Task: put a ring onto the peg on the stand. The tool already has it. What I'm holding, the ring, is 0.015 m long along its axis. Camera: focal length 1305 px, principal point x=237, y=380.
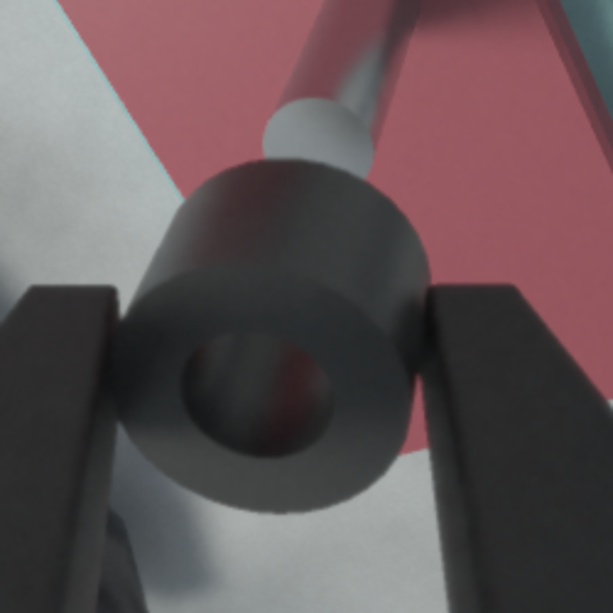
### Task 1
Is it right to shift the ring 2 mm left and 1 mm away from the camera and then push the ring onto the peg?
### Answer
Not yet. Swing the ring's tail end 3 deg away from the camera, pivoting on its leading end. Then make that move, and push it straight on.
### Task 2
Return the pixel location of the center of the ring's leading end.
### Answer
x=294, y=279
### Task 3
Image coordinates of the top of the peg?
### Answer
x=317, y=149
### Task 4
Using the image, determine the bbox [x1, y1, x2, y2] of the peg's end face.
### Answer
[263, 98, 373, 198]
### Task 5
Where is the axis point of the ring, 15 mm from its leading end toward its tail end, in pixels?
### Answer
x=257, y=394
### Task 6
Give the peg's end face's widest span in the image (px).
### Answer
112 px
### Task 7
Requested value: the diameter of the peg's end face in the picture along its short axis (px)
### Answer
98 px
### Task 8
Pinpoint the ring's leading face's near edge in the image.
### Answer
x=338, y=165
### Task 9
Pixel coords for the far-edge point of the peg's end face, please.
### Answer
x=301, y=194
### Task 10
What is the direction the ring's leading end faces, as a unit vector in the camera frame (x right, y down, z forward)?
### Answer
[0.21, -0.58, 0.79]
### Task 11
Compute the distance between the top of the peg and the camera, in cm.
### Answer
11.9 cm
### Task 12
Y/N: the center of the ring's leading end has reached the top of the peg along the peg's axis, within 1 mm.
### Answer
no
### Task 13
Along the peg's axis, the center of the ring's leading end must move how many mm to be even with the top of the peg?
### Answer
20 mm
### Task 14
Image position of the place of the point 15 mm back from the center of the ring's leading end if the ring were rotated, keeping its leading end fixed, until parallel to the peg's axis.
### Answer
x=251, y=402
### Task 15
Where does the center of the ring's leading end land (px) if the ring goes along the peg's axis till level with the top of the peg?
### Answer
x=340, y=151
